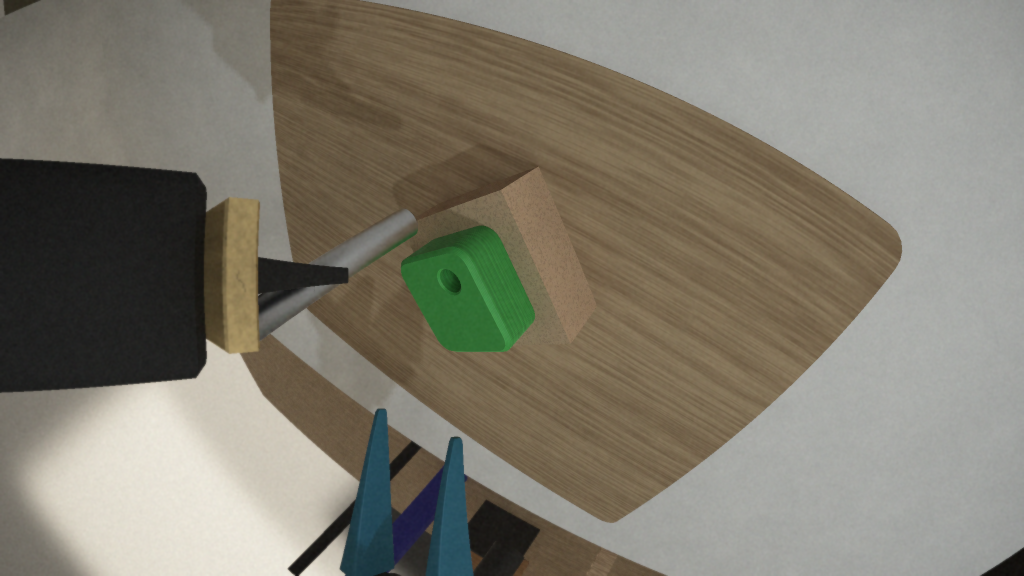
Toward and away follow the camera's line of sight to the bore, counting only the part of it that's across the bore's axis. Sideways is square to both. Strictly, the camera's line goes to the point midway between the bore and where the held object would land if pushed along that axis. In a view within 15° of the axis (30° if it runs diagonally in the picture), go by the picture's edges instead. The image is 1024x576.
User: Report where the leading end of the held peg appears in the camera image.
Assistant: (409, 220)
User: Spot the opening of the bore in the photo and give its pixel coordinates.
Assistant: (449, 282)
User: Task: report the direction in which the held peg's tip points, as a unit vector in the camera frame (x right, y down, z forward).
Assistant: [0.55, -0.50, 0.67]
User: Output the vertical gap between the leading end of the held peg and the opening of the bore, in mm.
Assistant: 13.3 mm
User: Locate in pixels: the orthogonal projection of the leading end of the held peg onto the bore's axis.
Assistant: (428, 298)
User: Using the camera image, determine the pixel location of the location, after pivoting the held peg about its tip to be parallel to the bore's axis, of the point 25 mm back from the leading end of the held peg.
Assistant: (357, 253)
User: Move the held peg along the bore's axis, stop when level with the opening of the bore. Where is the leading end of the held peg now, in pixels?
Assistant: (433, 206)
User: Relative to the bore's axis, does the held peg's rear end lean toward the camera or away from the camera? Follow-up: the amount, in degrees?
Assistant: Away, 1 degree
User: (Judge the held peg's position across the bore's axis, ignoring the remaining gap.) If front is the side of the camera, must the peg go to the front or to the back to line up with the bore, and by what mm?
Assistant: To the back, 19.5 mm.
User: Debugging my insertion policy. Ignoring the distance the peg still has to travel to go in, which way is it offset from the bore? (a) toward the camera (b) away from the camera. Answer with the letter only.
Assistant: a
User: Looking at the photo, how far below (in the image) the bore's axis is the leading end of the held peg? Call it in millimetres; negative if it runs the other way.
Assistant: -28.1
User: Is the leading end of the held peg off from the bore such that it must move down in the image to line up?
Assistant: Yes
